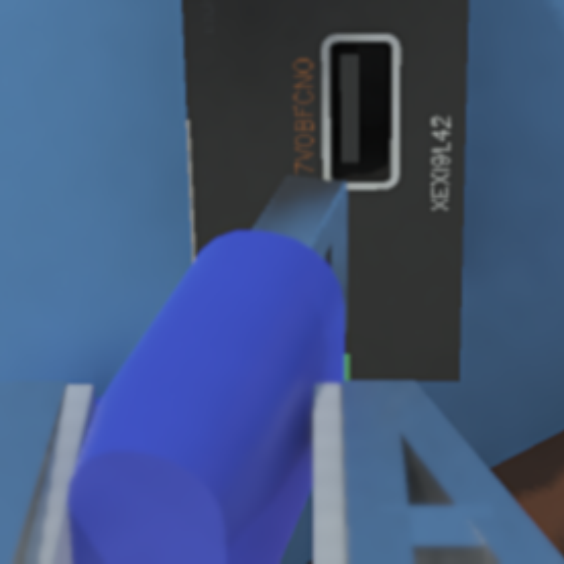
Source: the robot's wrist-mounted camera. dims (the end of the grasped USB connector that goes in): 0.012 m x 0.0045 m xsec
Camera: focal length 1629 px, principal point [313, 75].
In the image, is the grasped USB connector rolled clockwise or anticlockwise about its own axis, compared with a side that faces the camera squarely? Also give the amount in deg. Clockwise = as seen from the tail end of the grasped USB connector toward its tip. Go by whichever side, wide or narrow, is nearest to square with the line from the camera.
anticlockwise, 25.1°
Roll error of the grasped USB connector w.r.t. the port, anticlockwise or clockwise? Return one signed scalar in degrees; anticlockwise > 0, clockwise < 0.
-0.6
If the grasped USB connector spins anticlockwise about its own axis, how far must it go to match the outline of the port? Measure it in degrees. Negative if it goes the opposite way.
+0.6
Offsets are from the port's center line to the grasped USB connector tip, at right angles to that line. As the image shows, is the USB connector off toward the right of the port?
No
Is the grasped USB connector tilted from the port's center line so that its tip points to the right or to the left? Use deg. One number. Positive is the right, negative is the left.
+15.0
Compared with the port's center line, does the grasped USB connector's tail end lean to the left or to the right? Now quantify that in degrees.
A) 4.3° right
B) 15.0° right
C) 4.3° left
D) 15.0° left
D
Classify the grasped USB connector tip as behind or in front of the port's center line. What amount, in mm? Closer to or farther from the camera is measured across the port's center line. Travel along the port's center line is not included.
behind, 1.8 mm
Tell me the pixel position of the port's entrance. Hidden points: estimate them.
[360, 113]
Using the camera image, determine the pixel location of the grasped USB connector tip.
[317, 252]
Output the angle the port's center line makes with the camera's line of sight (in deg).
23.0°
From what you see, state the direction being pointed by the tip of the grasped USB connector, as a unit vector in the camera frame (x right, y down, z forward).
[0.26, -0.37, 0.89]
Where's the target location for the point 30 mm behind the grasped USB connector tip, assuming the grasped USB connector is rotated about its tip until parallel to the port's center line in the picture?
[319, 514]
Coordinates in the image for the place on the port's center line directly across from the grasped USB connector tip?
[369, 227]
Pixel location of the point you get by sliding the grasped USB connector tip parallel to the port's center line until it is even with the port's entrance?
[316, 135]
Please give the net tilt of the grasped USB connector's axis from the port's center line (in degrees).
15.1°
